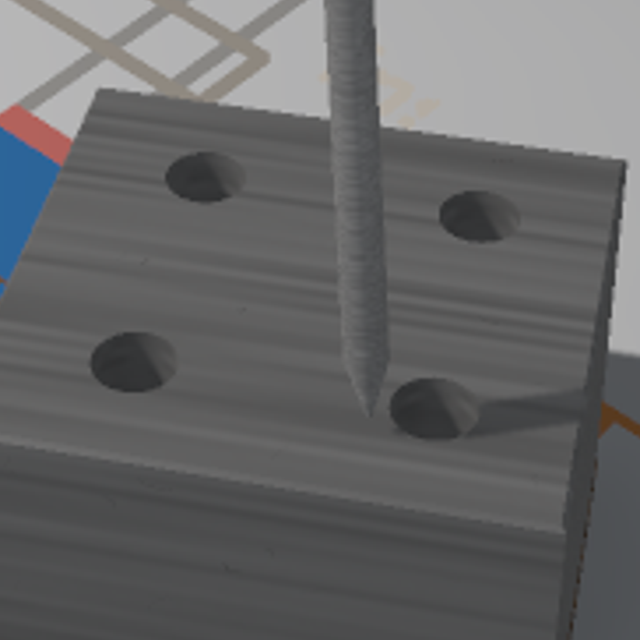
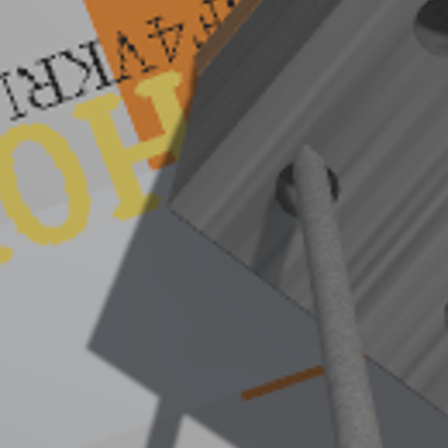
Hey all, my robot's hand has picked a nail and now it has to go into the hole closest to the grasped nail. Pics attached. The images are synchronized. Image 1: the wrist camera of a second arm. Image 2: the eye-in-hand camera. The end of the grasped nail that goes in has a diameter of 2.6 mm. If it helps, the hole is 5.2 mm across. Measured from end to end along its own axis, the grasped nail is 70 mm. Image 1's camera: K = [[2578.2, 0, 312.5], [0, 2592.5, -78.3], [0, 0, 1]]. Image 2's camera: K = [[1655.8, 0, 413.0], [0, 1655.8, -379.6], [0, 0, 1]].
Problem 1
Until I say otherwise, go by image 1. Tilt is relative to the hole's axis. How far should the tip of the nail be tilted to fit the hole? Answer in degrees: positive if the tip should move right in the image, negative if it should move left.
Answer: -4°

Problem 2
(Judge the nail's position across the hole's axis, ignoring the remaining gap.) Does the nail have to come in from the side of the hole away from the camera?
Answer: No

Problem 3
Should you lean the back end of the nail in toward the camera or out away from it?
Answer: toward

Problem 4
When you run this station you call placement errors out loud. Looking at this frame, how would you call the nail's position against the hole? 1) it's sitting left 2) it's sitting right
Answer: 1

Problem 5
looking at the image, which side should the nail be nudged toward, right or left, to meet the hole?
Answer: right

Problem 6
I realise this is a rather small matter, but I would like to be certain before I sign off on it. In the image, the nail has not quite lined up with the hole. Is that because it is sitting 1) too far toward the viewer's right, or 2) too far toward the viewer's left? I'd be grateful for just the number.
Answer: 2
